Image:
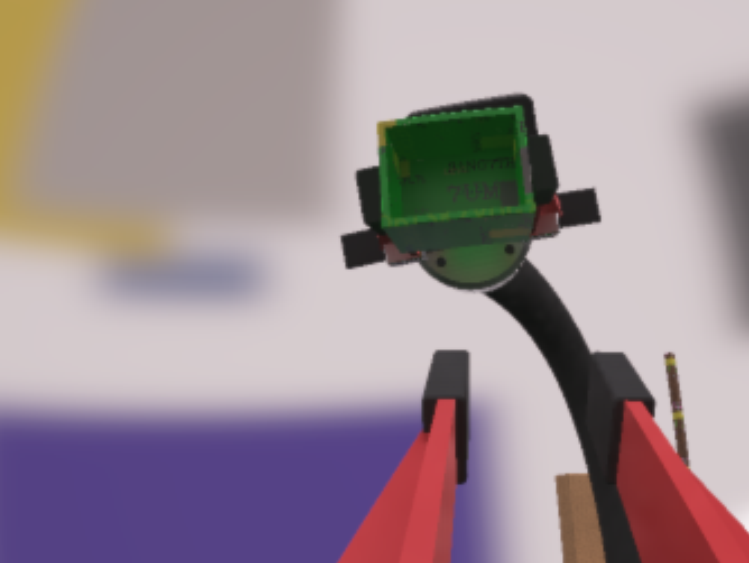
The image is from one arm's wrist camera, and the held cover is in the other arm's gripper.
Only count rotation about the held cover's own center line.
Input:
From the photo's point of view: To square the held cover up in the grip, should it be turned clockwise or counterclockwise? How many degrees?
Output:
Counterclockwise, 5.0 deg
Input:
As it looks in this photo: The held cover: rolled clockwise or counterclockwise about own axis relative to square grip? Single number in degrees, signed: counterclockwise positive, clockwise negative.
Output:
-5.0
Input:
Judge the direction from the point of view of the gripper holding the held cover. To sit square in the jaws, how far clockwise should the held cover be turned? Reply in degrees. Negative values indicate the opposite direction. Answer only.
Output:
+5.0
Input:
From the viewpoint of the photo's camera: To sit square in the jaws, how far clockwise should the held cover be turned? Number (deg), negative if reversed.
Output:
-5.0
